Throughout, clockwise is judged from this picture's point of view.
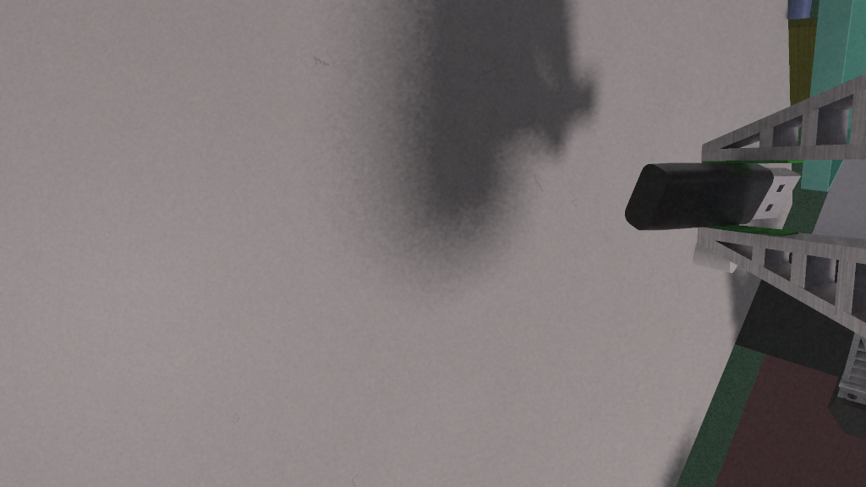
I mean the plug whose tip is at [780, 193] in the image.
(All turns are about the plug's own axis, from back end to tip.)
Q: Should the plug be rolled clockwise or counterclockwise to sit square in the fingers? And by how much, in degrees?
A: counterclockwise, 24.9 degrees

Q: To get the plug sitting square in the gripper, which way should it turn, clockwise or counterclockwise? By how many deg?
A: counterclockwise, 24.9 degrees
